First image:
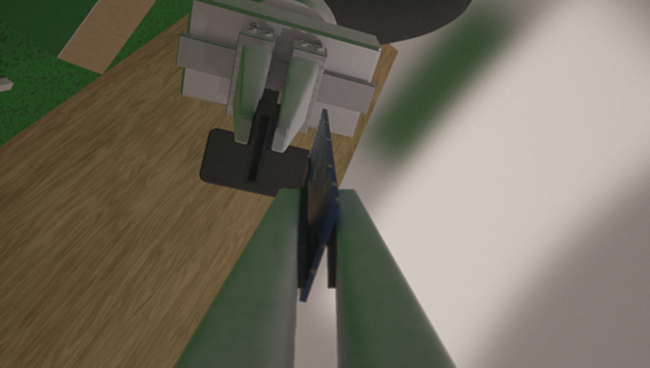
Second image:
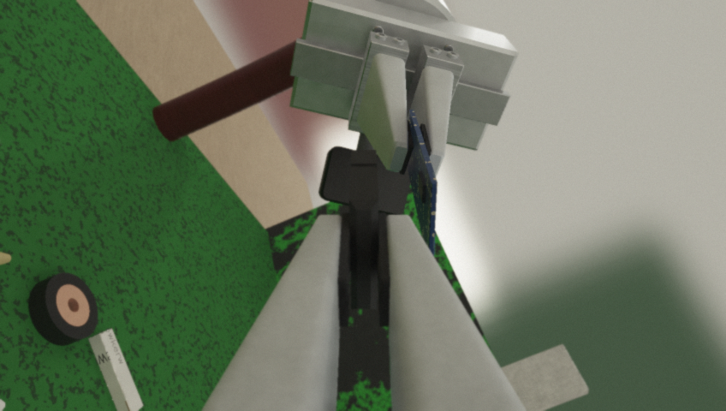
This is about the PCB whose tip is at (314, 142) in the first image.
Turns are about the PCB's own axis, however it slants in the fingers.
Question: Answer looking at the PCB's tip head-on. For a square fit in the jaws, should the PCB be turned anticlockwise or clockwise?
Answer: clockwise
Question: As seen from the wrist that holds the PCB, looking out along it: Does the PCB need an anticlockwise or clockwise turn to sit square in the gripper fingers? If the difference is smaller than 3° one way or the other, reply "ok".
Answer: anticlockwise
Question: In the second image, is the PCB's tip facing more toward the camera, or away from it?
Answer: toward
